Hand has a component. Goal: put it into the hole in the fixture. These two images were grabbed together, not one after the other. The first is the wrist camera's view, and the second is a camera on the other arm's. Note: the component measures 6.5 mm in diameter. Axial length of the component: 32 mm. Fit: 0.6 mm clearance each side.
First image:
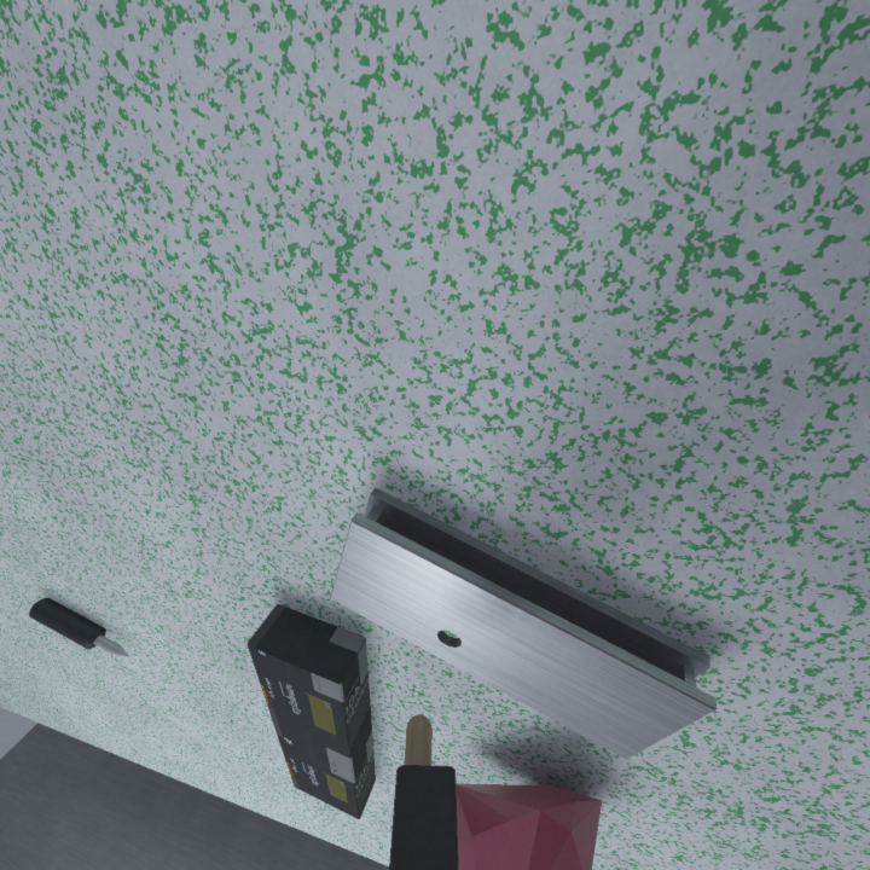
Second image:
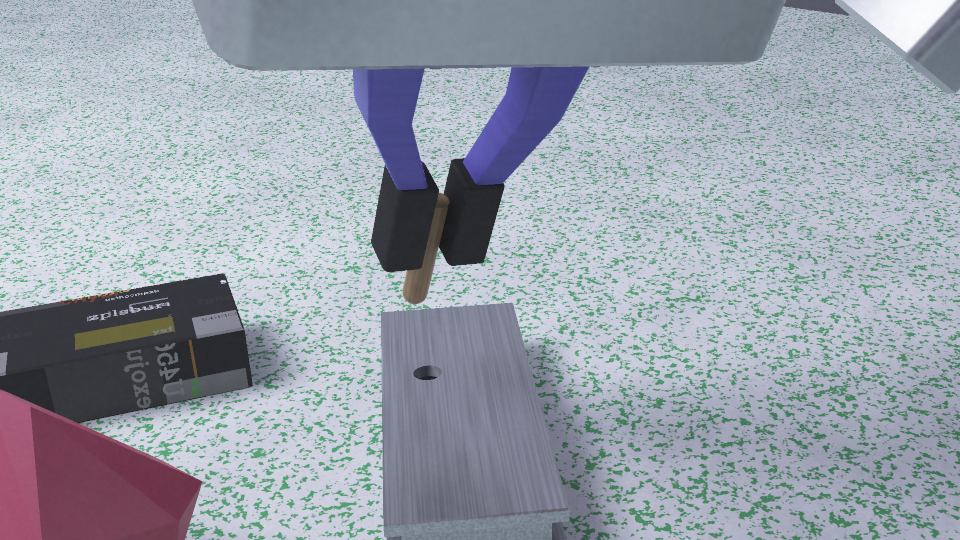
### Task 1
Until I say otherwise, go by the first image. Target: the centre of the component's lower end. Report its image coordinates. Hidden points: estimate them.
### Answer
(419, 716)
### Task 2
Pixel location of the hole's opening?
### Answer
(449, 638)
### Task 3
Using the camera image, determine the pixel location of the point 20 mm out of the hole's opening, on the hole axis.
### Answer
(424, 707)
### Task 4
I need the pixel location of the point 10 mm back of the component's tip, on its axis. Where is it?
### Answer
(418, 759)
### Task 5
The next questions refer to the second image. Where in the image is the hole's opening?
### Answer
(427, 372)
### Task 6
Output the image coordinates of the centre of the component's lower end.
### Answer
(413, 300)
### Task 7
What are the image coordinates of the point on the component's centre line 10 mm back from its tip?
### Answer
(419, 271)
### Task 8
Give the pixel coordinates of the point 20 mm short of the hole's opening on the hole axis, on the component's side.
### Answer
(423, 304)
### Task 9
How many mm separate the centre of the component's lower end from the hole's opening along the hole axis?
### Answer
21.4 mm
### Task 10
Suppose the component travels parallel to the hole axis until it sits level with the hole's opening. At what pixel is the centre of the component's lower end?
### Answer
(418, 373)
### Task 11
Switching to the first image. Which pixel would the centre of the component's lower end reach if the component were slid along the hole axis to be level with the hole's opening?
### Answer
(446, 642)
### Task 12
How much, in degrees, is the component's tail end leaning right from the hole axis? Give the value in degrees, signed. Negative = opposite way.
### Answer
18
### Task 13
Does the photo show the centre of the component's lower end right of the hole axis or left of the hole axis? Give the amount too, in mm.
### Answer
Left, 0.2 mm
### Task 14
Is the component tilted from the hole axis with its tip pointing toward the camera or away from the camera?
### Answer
Away
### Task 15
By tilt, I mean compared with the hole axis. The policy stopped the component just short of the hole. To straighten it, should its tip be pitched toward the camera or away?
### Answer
Its tip should be pitched toward the camera.
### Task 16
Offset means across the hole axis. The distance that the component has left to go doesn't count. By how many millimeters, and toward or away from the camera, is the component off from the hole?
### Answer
2.5 mm away from the camera.
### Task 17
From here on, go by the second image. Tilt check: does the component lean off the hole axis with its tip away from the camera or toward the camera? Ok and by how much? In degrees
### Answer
Away, 17 degrees
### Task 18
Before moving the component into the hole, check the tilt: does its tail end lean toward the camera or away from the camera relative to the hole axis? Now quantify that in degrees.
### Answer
Toward, 17 degrees
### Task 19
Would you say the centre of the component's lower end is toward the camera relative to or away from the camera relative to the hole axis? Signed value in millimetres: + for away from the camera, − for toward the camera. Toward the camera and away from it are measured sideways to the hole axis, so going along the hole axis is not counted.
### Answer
-0.1
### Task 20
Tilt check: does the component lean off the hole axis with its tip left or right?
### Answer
Left
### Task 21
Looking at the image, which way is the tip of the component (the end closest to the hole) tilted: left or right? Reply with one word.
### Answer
left
